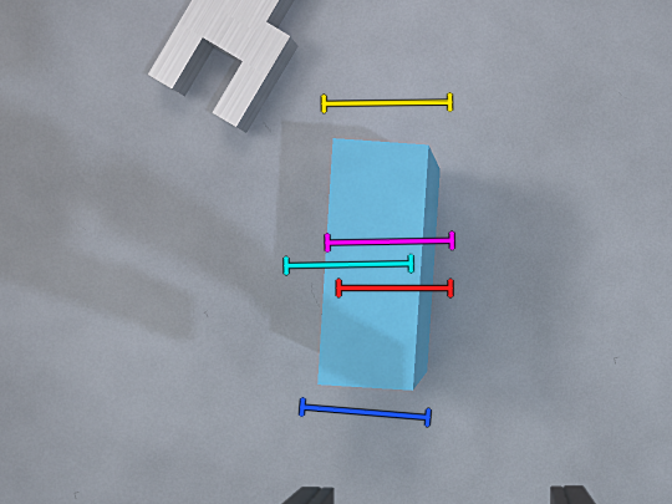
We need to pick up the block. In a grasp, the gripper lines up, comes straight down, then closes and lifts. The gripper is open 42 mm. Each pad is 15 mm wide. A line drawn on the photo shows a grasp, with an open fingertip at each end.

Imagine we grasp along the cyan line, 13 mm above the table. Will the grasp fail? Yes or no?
Yes
